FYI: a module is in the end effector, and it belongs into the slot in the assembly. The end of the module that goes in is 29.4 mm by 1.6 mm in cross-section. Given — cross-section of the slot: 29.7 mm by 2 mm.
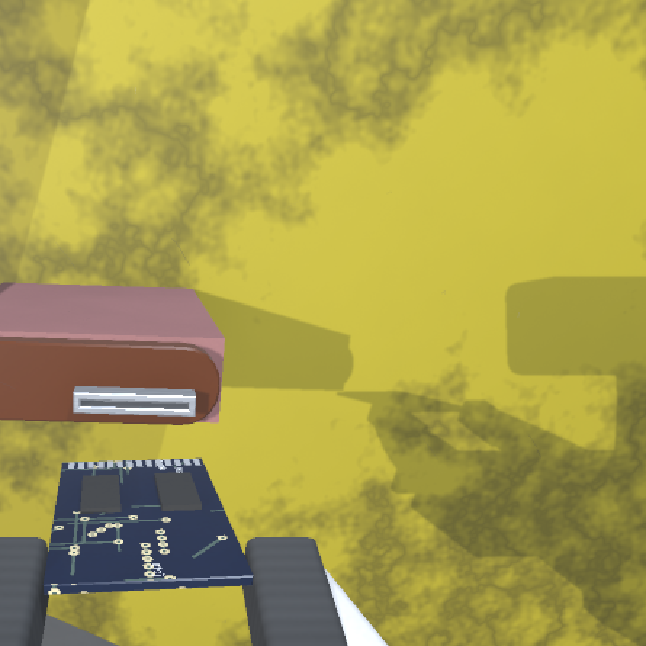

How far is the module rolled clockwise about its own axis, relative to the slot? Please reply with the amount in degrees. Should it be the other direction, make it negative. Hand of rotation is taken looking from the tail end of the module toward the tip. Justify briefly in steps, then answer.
Across its tip, its midline runs from [62, 465] to [201, 461]
Matched to the slot, that would run from [62, 463] to [201, 463]
So it's rolled about 2° counterclockwise
Final answer: -2
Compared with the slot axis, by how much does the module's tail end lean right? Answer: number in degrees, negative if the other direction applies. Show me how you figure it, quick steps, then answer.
Tip at [132, 463]
30 mm back along its center line: [142, 531]
If it were straight, that would be at [130, 536]
The difference has a component of 11.7 px right
At about 6.09 px/mm, that's 11.7 / 6.09 = 1.9 mm
Its tail end leans asin(1.9 / 30) = 4° that way, so its tip points left
Final answer: +4
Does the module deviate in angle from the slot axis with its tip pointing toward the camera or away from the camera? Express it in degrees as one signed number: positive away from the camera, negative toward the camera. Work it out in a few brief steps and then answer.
If it were straight, the module would be seen about 23° from end-on
It's seen about 22° from end-on
Its tail end leans 23 - 22 = 1° toward the camera, so its tip points away from the camera
Final answer: +1
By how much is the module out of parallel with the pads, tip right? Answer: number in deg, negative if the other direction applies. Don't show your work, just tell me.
-4
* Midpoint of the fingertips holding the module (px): [146, 561]
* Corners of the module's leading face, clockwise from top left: [62, 462], [201, 457], [201, 464], [62, 469]
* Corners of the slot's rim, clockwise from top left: [80, 400], [188, 403], [188, 410], [80, 406]
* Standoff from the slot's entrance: 40.2 mm
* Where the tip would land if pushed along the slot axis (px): [134, 404]
